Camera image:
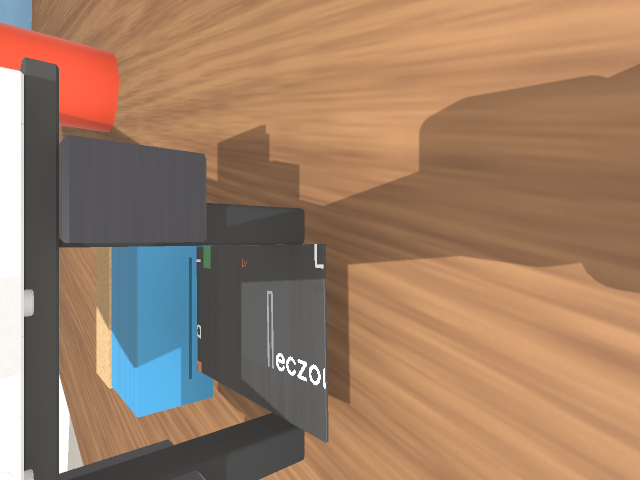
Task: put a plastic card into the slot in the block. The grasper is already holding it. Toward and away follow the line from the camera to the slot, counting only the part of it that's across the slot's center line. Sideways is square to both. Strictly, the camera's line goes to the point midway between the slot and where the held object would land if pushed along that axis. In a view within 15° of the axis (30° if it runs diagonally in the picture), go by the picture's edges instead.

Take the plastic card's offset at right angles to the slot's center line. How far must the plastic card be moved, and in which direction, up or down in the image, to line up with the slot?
5.1 mm down
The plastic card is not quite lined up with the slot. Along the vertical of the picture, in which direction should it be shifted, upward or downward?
Downward
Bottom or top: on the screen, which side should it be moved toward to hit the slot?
bottom
